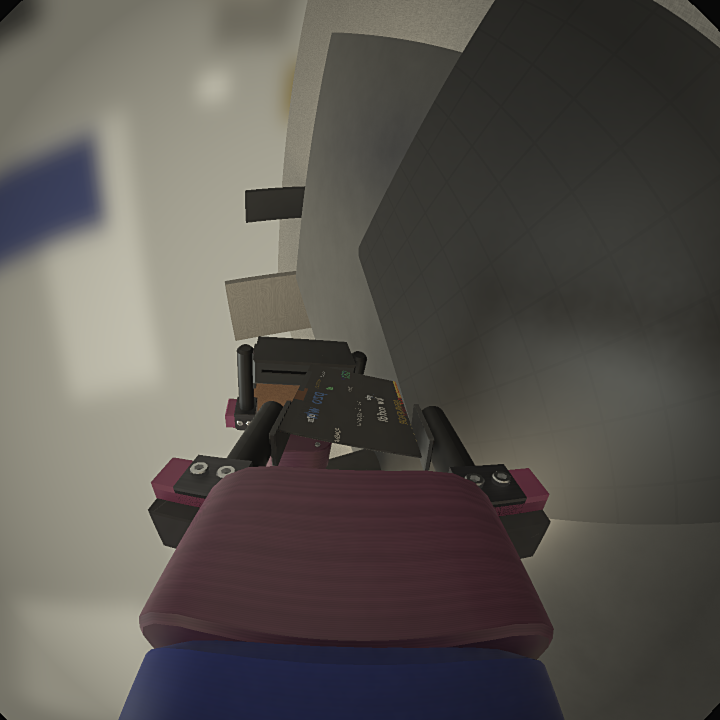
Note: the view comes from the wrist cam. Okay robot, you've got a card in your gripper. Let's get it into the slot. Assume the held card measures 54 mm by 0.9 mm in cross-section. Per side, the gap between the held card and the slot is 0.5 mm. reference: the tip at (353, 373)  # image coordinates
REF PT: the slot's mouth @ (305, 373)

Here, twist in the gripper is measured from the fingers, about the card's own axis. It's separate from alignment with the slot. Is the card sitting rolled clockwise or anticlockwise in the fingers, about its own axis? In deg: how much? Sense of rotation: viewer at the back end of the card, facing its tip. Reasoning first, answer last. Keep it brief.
Across its tip, its midline runs from (313, 364) to (393, 381)
Square in the fingers, that would run from (312, 372) to (394, 374)
So it's rolled about 11° clockwise
Answer: clockwise, 11°
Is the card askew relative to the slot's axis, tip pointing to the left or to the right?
right
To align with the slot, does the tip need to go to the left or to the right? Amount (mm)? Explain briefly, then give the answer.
Tip at (353, 373), slot at (305, 373)
Gap along the axis ≈ 8.8 mm
Pushed straight in, it lands at (351, 366)
Its miss has a component of 46.4 px to the right
Scale that way ≈ 1.56 px/mm
Offset = 46.4 / 1.56 = 29.7 mm
Answer: left, 29.7 mm
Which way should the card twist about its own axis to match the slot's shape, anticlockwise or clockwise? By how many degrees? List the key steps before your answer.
Across its tip, its midline runs from (313, 364) to (393, 381)
Matched to the slot, that would run from (312, 367) to (393, 379)
So it's rolled about 4° clockwise
Answer: anticlockwise, 4°
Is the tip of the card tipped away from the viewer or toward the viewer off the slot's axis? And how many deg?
away, 14°
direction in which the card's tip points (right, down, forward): [0.00, -0.29, 0.96]
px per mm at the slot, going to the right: 1.6
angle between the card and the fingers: 0°
